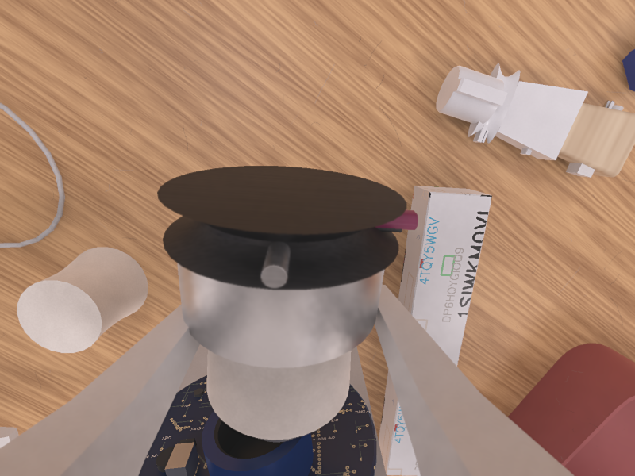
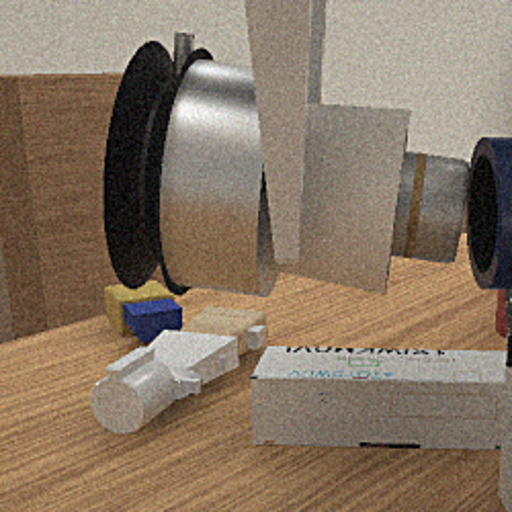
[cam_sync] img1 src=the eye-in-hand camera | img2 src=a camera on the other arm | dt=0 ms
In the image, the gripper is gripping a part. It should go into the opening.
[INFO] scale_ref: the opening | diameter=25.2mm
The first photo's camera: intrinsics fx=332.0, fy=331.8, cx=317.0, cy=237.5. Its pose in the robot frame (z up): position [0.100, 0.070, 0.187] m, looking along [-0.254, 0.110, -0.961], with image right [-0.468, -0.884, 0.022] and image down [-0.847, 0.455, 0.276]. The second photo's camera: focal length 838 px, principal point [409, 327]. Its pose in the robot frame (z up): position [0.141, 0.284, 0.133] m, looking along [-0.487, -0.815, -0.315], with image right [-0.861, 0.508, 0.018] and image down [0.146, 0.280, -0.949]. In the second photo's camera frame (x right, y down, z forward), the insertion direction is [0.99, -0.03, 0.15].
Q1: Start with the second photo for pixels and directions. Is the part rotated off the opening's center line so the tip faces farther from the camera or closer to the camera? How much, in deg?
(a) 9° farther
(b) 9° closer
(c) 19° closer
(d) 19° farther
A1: b

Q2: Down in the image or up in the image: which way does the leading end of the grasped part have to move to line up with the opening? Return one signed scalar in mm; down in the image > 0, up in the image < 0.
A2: 0

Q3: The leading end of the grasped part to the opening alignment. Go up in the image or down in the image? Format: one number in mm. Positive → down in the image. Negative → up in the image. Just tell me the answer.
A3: 0

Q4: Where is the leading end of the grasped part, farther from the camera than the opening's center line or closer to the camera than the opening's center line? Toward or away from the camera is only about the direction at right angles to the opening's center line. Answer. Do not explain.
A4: Farther
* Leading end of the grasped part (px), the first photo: [278, 408]
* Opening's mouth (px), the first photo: [255, 421]
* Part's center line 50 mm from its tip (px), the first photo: [283, 277]
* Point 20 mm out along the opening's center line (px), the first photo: [246, 370]
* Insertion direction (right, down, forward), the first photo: [0.11, 0.96, 0.28]
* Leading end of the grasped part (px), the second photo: [460, 212]
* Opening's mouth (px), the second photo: [482, 214]
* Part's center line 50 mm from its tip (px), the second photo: [252, 183]
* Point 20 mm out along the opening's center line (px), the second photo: [396, 215]
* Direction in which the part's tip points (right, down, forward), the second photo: [0.99, 0.14, 0.02]
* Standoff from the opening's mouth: 3 mm
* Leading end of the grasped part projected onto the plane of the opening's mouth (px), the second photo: [474, 212]
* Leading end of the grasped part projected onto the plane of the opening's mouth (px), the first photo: [280, 416]

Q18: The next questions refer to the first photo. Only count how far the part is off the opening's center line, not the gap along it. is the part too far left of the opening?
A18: no

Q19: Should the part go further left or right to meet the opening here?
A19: left
